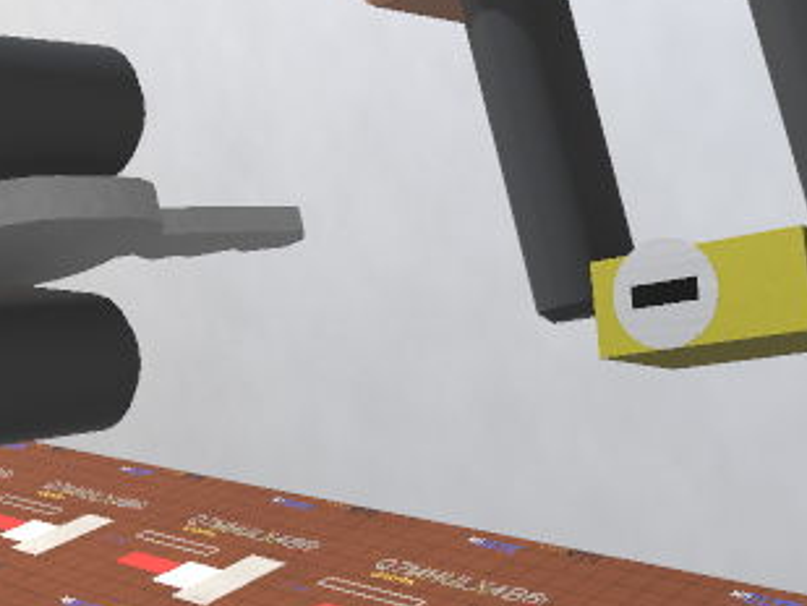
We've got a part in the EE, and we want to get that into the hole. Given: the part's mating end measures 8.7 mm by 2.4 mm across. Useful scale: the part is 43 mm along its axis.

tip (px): (291, 231)
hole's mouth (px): (664, 292)
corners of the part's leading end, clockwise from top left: (280, 223), (298, 215), (303, 239), (285, 247)
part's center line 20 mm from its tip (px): (135, 235)
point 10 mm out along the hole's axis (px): (630, 284)
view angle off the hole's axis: 25.1°
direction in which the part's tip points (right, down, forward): [0.67, 0.01, 0.74]
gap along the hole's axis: 66.6 mm
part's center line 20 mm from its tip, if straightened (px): (149, 200)
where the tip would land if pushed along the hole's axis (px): (601, 299)
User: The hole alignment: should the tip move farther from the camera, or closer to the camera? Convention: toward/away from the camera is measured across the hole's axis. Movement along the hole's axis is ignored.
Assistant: closer
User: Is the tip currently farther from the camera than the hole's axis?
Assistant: yes
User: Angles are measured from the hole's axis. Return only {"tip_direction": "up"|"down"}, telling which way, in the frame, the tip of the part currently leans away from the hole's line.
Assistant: {"tip_direction": "up"}
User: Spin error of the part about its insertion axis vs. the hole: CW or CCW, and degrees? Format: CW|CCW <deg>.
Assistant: CCW 7.3
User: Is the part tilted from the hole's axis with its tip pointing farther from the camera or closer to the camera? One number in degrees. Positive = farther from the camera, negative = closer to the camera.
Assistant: -3.1
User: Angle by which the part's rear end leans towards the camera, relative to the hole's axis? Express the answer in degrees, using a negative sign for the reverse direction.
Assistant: -3.1
